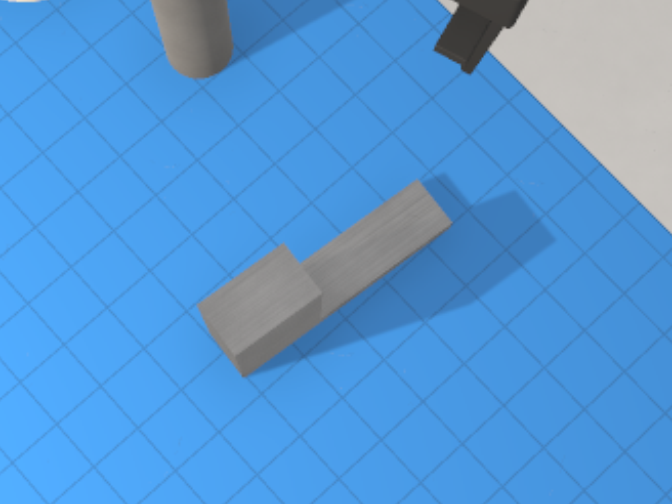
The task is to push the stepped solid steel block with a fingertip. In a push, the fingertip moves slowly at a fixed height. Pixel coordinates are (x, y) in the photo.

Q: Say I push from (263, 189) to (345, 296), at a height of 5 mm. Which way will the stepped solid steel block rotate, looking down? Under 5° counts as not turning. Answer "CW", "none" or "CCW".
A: CW
